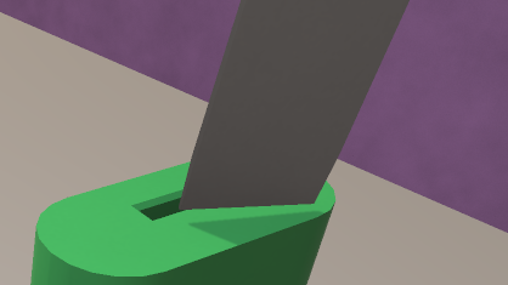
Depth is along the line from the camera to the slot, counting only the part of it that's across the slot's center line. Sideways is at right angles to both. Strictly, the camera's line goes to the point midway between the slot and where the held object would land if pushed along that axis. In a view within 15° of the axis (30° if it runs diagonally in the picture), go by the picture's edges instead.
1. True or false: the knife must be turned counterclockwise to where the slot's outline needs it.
True
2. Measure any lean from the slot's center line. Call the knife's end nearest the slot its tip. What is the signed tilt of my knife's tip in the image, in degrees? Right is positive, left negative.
-5°
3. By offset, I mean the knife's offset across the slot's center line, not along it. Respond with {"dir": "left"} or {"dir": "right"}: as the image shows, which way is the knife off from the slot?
{"dir": "right"}
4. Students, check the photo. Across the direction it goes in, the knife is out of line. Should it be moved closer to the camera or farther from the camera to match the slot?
Farther
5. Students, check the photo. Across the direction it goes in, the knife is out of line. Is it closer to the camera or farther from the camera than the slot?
Closer
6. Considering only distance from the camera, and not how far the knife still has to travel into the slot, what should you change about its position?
Move it farther from the camera
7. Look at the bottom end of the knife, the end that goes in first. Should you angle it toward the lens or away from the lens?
toward
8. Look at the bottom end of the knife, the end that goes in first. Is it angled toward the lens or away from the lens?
away
